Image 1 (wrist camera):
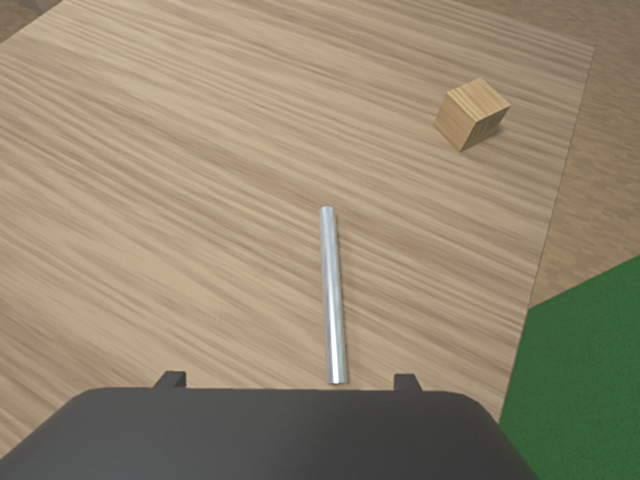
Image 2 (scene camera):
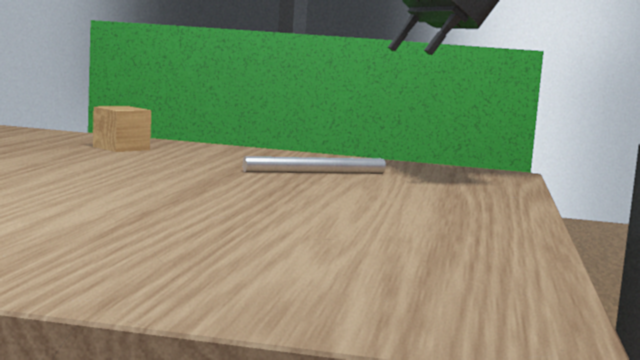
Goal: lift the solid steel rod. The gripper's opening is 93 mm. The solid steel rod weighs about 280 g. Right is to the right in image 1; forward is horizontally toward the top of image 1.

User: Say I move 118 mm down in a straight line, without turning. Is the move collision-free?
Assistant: Yes
